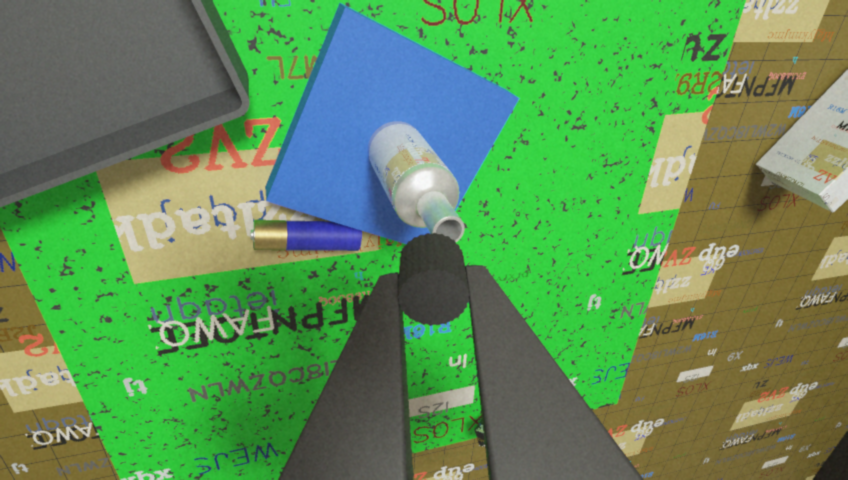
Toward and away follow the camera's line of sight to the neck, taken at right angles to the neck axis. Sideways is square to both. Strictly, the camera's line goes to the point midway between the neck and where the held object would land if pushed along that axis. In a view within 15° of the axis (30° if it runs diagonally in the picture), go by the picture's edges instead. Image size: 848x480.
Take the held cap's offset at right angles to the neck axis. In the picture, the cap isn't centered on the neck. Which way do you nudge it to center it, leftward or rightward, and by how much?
Rightward, 8.6 mm
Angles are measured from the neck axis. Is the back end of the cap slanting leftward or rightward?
It slants leftward.
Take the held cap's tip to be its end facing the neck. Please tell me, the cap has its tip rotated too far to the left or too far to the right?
Too far to the right.
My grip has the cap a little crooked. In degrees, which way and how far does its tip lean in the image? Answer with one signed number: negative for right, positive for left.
-14°
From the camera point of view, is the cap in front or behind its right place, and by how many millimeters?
In front, 16.7 mm
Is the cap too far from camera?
No
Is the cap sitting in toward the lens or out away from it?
in
